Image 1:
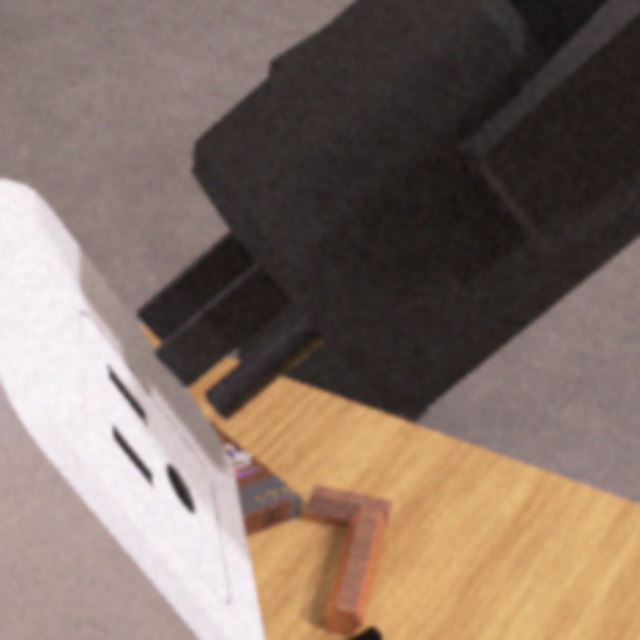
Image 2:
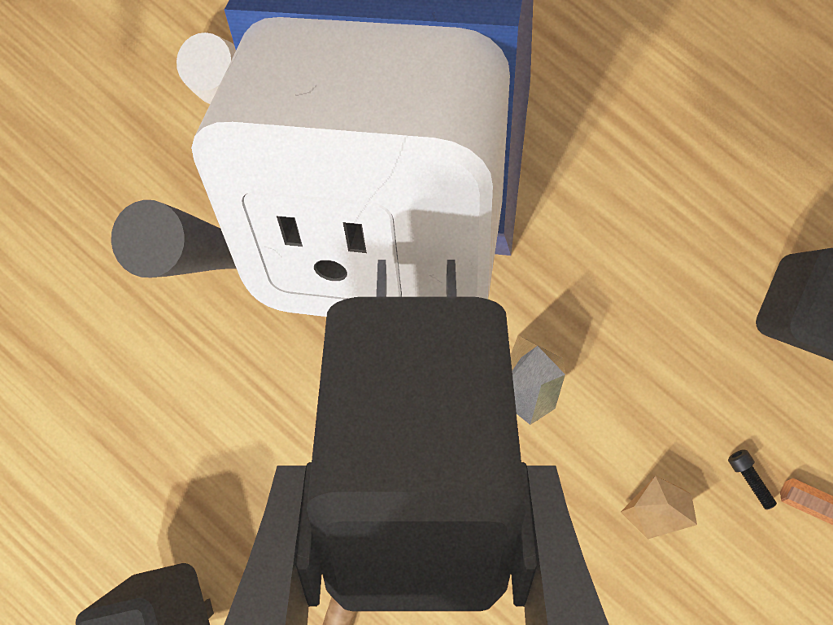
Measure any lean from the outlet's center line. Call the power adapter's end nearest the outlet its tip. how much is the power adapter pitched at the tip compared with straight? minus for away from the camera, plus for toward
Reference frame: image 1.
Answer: +5°
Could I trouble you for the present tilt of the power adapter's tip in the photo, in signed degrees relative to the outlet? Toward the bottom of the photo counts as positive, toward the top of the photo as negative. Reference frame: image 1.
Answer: +10°
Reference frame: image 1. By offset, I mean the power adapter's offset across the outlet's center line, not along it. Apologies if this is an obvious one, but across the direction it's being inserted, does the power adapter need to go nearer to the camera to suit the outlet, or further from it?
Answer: nearer
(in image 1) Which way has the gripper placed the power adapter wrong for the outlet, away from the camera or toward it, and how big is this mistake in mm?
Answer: Away from the camera, 17.6 mm.
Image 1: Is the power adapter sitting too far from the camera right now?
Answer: Yes
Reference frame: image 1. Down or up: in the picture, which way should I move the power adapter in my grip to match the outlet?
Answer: down
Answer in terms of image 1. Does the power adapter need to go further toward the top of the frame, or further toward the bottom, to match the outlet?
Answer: Further toward the bottom
